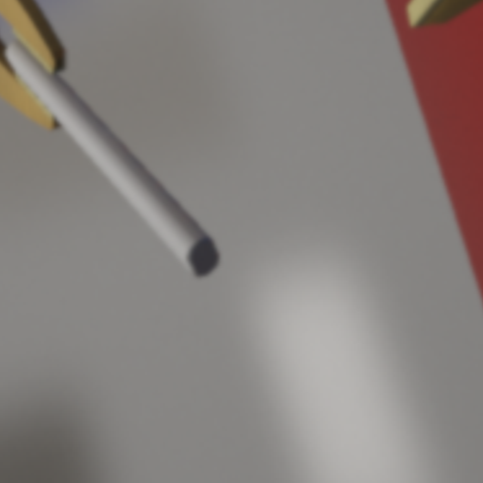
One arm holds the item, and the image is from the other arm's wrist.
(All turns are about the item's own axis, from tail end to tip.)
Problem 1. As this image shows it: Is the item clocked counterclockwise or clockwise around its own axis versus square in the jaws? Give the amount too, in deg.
24 degrees counterclockwise
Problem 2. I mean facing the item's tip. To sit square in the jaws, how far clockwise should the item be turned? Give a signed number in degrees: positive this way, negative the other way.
24
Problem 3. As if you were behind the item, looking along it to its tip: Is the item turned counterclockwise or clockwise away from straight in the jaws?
clockwise
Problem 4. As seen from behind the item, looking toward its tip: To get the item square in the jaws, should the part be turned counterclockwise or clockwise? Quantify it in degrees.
24 degrees counterclockwise
